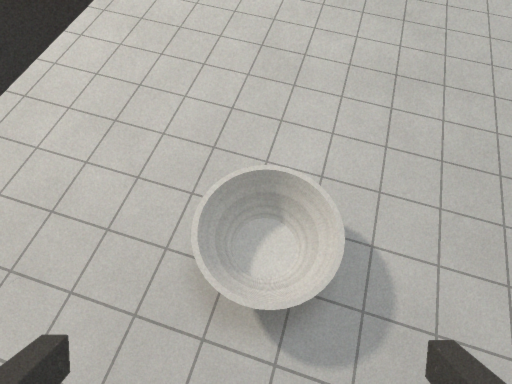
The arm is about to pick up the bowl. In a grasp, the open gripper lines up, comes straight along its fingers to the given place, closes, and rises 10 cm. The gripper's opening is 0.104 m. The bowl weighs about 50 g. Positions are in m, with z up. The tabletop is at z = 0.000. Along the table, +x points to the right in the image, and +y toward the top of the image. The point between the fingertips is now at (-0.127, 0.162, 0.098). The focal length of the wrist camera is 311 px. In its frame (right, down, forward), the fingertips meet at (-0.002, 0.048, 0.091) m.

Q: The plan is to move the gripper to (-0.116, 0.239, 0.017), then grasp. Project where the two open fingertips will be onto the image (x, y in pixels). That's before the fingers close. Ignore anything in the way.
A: (184, 220) and (347, 223)

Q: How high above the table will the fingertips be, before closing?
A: 0.017 m

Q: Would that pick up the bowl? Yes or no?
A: Yes

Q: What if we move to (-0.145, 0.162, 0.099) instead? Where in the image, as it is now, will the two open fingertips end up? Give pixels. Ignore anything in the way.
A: (3, 354) and (365, 359)

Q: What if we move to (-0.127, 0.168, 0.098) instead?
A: (75, 332) and (421, 337)

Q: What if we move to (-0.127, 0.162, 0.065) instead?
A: (112, 355) and (384, 359)

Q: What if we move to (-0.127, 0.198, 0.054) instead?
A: (139, 268) and (359, 272)

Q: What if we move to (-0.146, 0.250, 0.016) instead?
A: (142, 204) and (300, 207)
